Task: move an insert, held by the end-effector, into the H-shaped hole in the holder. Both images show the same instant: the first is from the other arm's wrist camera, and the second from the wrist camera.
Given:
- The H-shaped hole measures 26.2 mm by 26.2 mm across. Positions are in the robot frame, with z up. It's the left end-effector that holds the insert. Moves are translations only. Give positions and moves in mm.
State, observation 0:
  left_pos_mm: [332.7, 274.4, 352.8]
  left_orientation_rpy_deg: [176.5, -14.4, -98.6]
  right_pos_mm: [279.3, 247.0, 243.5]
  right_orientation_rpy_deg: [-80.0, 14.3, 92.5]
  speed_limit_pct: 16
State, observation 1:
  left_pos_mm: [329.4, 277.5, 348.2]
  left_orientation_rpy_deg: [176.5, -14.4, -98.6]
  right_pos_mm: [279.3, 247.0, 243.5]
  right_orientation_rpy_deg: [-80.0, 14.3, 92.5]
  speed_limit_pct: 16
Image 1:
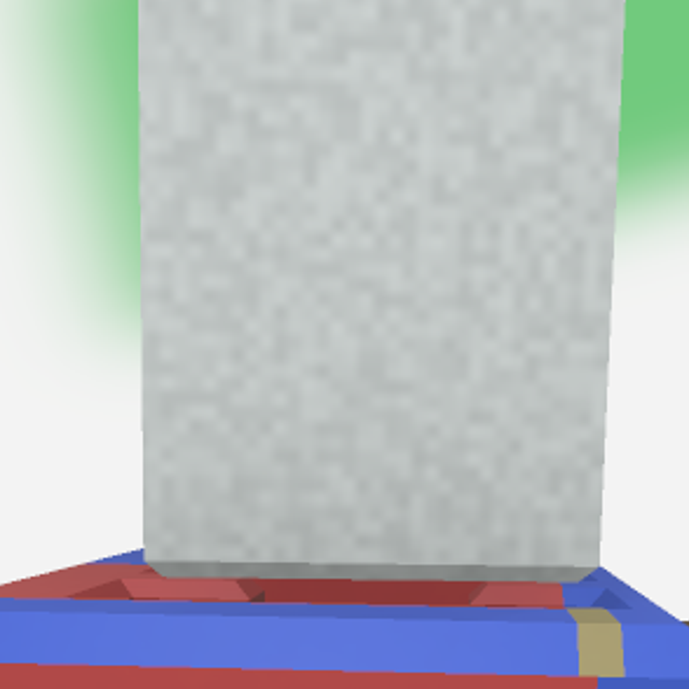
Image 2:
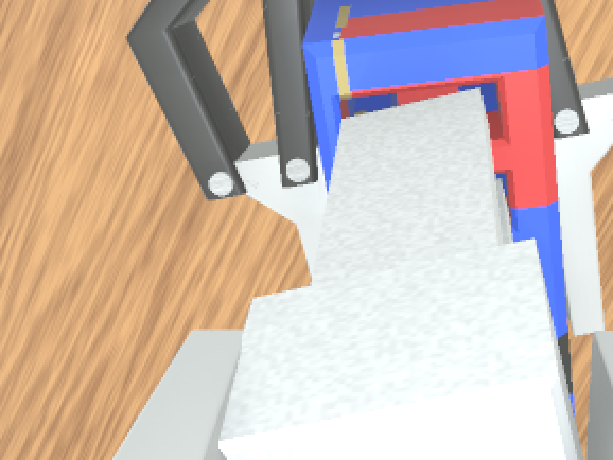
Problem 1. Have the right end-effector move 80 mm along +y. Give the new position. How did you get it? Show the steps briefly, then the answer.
Now at [279.3, 247.0, 243.5]
Move by [0.0, 80.0, 0.0]
x: 279.3 + 0.0 = 279.3
y: 247.0 + 80.0 = 327.0
z: 243.5 + 0.0 = 243.5
So: [279.3, 327.0, 243.5]

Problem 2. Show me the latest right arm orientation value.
[-80.0, 14.3, 92.5]
